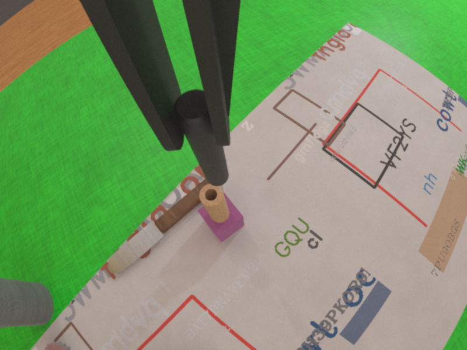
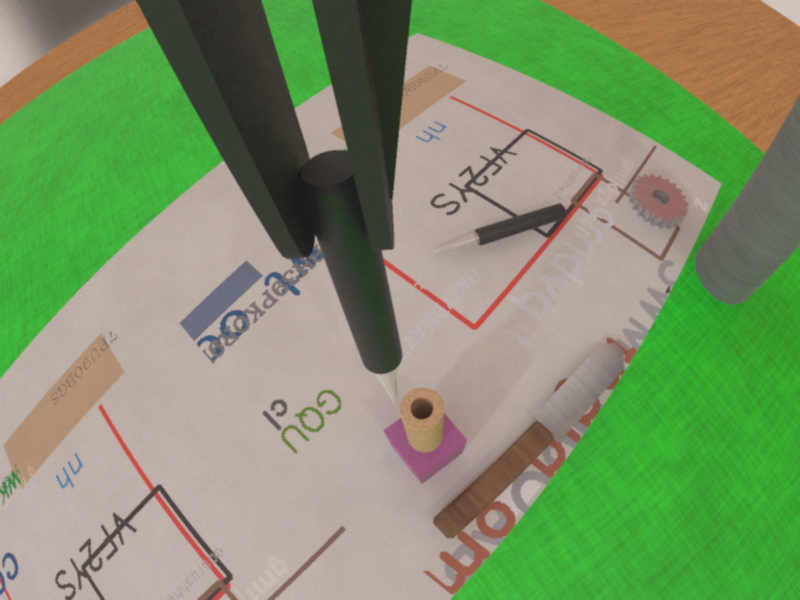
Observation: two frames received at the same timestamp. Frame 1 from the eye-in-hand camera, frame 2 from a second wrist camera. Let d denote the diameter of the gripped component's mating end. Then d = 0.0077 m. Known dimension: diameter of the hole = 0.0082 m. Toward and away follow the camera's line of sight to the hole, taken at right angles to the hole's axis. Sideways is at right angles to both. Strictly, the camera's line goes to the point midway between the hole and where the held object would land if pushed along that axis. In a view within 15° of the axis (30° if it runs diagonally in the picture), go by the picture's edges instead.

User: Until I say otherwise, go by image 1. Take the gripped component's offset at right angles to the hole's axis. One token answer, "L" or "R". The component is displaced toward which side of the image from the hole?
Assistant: R

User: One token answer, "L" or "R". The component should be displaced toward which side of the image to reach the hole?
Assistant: L

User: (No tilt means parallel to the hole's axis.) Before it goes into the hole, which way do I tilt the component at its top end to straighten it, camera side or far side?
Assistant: Far side

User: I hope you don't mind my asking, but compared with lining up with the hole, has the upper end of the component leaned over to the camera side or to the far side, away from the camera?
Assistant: Camera side

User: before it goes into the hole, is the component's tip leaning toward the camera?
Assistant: no

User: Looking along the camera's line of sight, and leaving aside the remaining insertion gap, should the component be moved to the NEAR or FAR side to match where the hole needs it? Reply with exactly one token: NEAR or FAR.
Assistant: FAR
